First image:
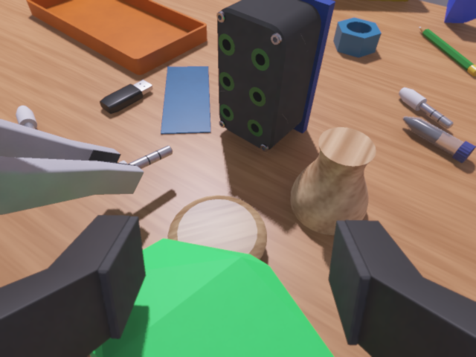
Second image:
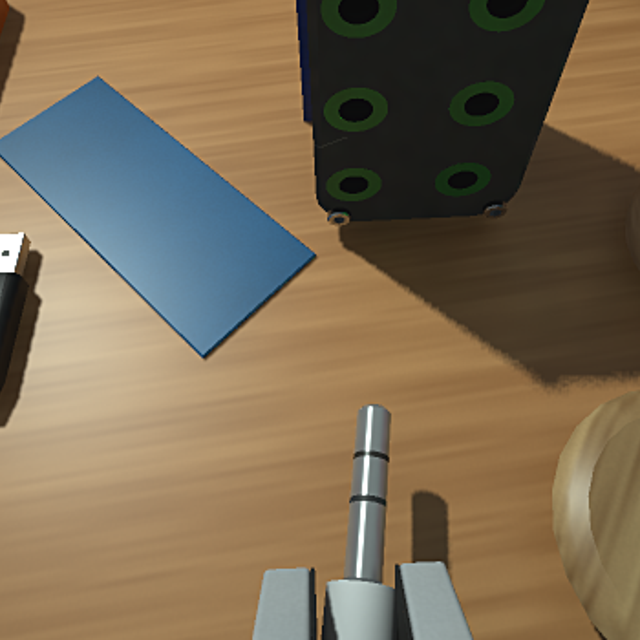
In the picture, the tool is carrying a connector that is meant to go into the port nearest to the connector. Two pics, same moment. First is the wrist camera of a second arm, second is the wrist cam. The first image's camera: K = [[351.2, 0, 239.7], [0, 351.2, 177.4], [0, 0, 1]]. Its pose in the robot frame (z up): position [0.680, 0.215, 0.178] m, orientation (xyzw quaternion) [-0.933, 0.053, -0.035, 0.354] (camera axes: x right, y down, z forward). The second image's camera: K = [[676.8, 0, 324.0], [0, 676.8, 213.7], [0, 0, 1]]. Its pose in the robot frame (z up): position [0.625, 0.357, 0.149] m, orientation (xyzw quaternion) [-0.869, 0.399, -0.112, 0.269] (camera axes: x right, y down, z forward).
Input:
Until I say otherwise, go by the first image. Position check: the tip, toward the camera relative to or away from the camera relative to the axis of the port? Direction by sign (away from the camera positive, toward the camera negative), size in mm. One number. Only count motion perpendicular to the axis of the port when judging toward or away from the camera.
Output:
-2.3
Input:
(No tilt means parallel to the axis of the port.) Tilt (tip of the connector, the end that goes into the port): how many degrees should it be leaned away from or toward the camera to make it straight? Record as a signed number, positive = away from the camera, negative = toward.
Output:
2.3°
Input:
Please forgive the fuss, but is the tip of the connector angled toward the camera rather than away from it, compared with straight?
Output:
Yes
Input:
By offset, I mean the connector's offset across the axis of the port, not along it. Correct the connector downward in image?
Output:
Yes
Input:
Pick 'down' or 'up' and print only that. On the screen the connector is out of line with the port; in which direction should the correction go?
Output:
down
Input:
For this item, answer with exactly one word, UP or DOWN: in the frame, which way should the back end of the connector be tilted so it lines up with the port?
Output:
DOWN
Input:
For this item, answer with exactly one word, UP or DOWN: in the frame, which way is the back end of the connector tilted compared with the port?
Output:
UP
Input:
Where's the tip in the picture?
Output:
(170, 149)
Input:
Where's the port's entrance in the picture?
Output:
(226, 112)
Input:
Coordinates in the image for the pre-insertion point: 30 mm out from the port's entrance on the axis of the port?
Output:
(197, 133)
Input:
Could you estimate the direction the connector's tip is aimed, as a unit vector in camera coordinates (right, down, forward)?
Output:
[0.74, -0.43, 0.51]
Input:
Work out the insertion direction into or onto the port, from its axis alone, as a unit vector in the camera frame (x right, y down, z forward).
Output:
[0.63, -0.57, 0.53]
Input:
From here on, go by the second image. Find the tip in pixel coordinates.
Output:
(374, 408)
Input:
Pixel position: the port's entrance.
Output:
(353, 184)
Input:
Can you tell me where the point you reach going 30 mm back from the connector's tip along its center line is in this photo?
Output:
(362, 588)
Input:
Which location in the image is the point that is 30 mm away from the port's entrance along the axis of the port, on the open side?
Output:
(363, 299)
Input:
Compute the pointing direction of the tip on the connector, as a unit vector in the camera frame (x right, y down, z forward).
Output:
[0.11, -0.78, 0.61]
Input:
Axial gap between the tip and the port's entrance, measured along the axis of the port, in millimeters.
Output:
54.1 mm
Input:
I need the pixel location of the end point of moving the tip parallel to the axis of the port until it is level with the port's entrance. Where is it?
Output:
(354, 177)
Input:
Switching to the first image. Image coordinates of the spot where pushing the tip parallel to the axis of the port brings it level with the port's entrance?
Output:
(226, 109)
